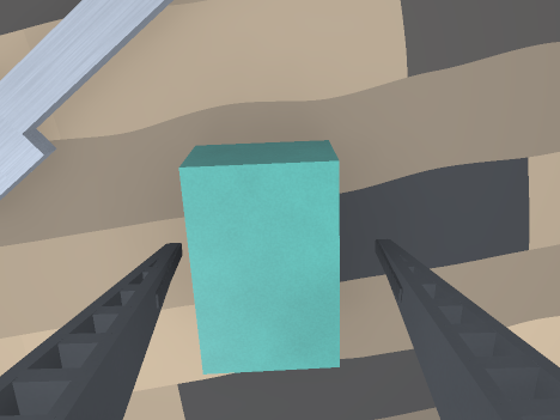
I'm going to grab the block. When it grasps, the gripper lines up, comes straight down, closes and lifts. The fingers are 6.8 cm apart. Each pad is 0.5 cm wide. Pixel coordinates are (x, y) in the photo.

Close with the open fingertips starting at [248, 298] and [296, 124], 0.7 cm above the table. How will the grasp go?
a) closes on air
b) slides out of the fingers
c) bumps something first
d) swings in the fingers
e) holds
c
